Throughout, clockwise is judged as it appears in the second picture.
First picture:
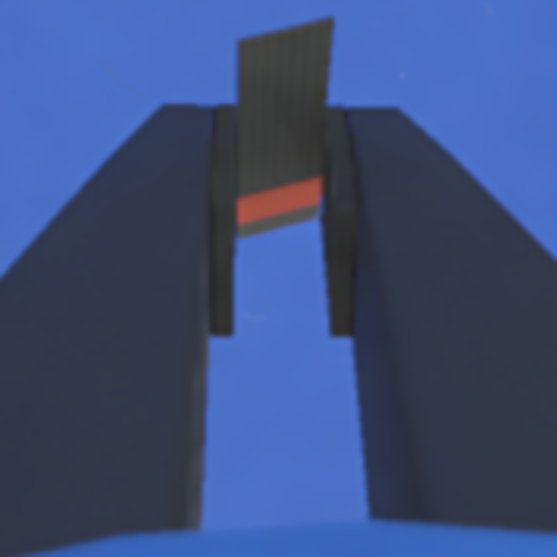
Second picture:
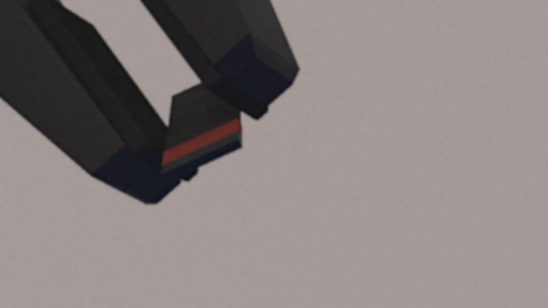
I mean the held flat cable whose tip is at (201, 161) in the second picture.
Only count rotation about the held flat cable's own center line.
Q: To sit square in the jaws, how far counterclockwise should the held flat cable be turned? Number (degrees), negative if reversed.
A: 17

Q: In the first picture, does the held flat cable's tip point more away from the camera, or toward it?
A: away
